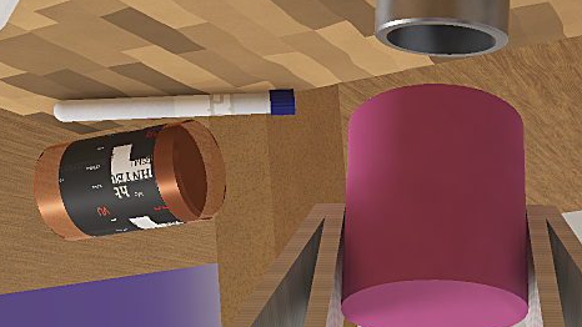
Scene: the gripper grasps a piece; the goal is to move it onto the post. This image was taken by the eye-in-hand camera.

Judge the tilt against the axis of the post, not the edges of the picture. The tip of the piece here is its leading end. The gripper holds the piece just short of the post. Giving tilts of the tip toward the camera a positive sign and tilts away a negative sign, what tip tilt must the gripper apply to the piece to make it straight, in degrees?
+18°

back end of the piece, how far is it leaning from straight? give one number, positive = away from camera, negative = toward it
-18°

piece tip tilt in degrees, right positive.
-2

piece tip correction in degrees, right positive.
2
